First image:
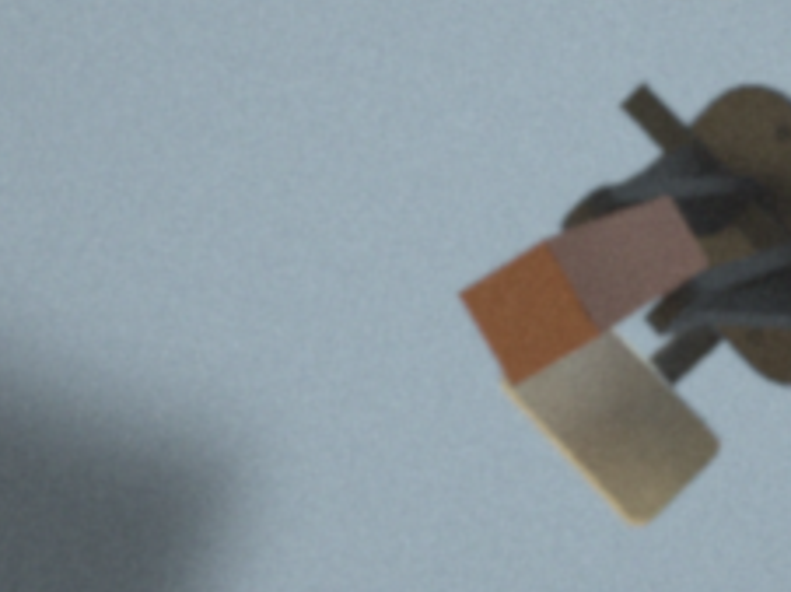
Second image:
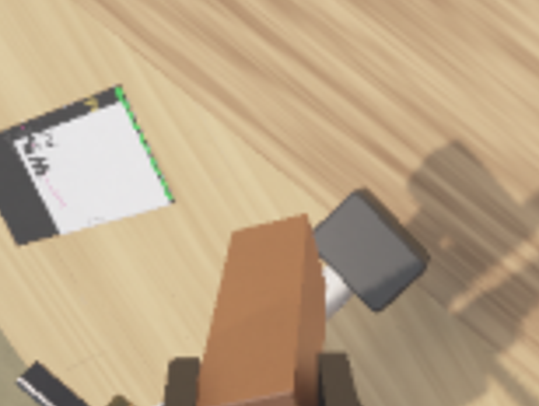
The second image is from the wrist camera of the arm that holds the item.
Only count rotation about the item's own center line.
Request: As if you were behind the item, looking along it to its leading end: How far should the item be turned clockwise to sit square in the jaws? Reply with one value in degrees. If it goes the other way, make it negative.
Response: 13.7

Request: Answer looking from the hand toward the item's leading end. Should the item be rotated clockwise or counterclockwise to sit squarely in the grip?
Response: Clockwise

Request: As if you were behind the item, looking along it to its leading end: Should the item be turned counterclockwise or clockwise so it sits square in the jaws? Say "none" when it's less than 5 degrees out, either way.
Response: Clockwise
